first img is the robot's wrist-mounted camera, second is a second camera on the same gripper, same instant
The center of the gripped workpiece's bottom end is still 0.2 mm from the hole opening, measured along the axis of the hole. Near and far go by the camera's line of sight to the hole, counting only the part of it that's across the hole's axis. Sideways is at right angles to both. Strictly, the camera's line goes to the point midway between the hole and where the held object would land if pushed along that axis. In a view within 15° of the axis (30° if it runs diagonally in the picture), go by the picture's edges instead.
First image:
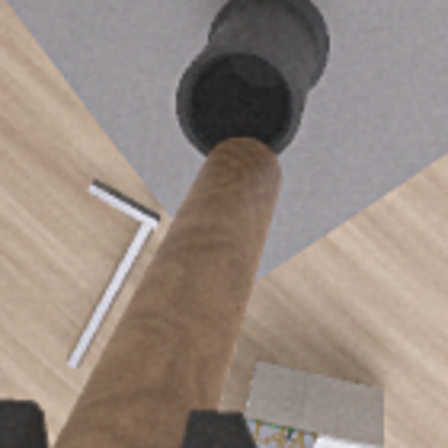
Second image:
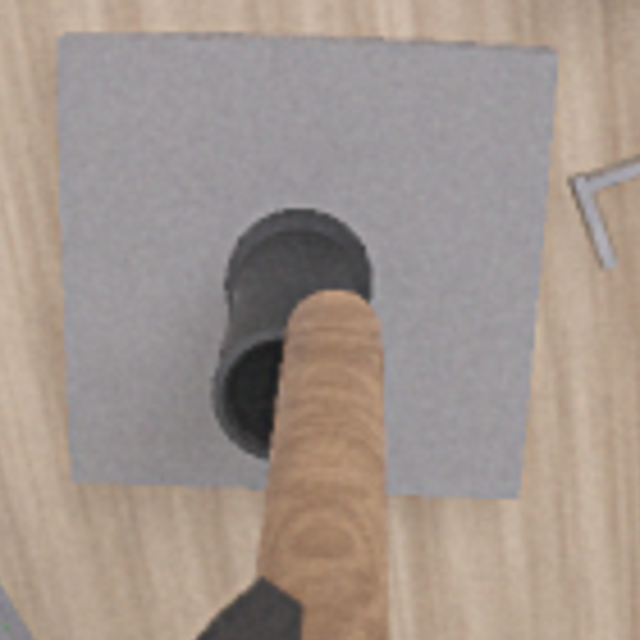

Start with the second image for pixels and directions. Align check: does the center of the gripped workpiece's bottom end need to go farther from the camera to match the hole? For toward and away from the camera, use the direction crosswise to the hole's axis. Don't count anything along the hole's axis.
yes
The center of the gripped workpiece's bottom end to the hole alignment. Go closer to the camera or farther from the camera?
farther
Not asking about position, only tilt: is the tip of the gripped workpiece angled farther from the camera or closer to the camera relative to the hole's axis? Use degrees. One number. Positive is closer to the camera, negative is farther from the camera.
0
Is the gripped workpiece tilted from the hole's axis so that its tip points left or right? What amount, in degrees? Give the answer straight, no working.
0°
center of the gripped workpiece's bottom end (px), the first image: (242, 175)
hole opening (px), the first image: (238, 106)
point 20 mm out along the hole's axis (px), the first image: (219, 144)
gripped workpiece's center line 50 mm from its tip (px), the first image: (184, 318)
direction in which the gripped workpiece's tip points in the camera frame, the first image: [0.01, -0.18, 0.98]
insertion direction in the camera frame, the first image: [0.00, -0.19, 0.98]
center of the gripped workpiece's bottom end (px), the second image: (334, 335)
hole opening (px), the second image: (284, 397)
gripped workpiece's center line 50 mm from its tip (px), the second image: (324, 521)
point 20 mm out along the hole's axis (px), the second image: (276, 463)
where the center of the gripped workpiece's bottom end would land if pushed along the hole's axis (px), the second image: (334, 334)
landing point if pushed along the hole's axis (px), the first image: (242, 175)
